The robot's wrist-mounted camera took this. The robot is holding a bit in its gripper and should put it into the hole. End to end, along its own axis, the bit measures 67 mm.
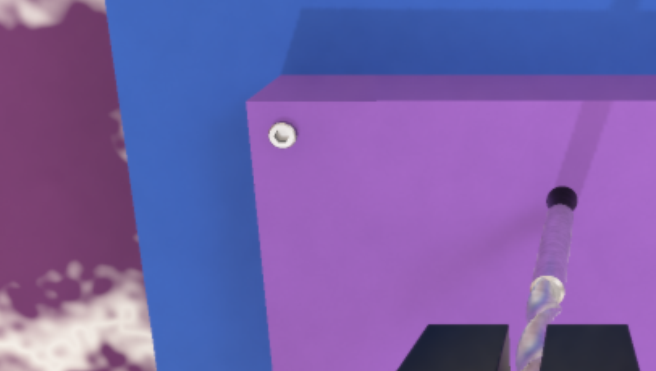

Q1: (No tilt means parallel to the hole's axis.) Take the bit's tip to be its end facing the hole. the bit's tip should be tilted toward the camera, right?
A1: yes
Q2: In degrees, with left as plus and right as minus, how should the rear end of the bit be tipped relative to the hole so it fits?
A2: -5°
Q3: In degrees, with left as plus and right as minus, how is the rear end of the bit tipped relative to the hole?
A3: +5°
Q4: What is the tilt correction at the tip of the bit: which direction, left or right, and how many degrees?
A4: Left, 5°
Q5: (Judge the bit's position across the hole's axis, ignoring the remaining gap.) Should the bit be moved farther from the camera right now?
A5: No
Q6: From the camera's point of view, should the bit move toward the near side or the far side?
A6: Toward the near side.
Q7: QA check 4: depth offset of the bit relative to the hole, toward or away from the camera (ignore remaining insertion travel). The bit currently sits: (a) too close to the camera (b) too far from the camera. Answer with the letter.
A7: b
